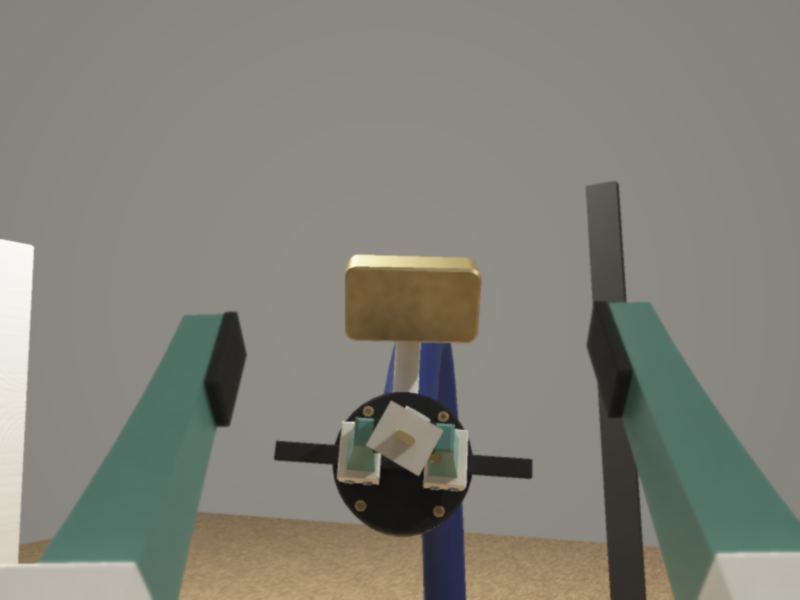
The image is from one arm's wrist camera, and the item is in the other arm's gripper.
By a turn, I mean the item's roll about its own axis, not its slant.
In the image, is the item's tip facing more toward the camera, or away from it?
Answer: toward

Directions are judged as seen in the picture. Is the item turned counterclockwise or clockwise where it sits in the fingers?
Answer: clockwise
